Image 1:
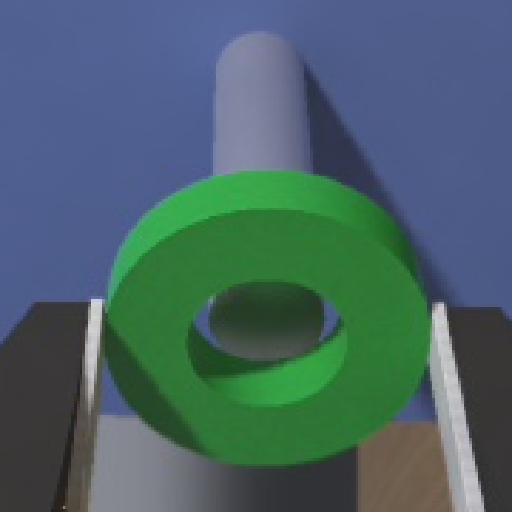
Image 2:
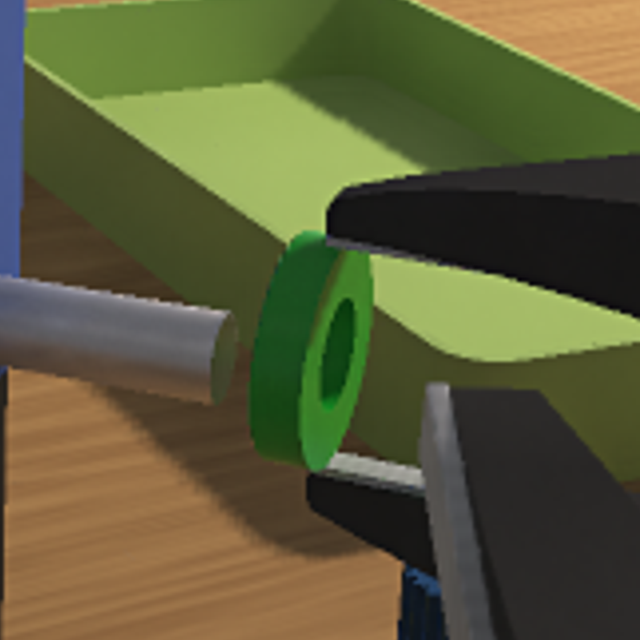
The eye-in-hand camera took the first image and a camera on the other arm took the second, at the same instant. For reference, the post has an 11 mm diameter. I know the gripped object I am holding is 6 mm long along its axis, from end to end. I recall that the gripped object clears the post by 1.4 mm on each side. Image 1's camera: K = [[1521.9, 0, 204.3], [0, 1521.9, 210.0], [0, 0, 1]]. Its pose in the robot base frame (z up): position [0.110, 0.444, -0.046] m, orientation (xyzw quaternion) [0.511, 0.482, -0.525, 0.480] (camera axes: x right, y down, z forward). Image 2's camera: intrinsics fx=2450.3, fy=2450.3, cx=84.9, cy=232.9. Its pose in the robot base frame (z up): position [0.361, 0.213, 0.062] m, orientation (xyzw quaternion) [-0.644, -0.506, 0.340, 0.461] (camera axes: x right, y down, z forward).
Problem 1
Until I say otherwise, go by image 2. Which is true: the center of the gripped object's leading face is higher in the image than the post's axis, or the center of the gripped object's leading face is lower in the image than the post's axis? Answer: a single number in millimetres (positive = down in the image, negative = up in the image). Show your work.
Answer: Leading end at (287, 344), post at (223, 358)
Gap along the axis ≈ 5.9 mm
Pushed straight on, it lands at (239, 336)
Its miss has a component of 24.2 px up in the image
Scale that way ≈ 8.43 px/mm
Offset = 24.2 / 8.43 = 2.9 mm
Answer: -2.9
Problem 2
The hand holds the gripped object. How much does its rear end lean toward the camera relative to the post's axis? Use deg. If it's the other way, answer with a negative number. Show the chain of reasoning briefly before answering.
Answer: If it were straight, the gripped object would be seen about 77° from end-on
It's seen about 74° from end-on
Its rear end leans 77 - 74 = 3° toward the camera, so its leading end points away from the camera
Answer: 3
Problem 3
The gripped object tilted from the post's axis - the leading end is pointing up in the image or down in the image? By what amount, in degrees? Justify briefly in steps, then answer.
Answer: Leading end at (287, 344)
10 mm back along its center line: (367, 360)
If it were straight, that would be at (368, 358)
The difference has a component of 2.1 px down in the image
At about 8.51 px/mm, that's 2.1 / 8.51 = 0.2 mm
Its rear end leans asin(0.2 / 10) = 1° that way, so its leading end points up in the image
Answer: 1° up
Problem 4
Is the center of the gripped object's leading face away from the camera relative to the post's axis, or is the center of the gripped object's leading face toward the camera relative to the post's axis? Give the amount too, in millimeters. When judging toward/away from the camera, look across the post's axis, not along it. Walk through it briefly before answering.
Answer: Image 2: leading end at (287, 344), post at (223, 358)
Image 1: leading end at (265, 300), post at (267, 319)
Let g be the gap along the axis, d the offset away from image 2's camera, and s the offset downward in image 2
s ≈ -2.9 mm
In image 2 it looks 7.1 mm out along the axis: 0.97 g + 0.26 d = 7.1
In image 1 it looks -1.7 mm out along the axis: 0.57 g - 0.73 d + 0.36 s = -1.7
Solving: g = 5.9 mm, d = 5.5 mm
Answer: 5.5 mm away
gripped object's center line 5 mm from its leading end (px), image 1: (266, 334)
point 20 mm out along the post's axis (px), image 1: (270, 457)
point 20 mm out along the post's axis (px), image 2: (390, 386)
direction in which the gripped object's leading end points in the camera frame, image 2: [-0.92, -0.17, 0.35]
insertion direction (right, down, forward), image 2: [-0.94, -0.15, 0.32]
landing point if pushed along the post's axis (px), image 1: (264, 263)
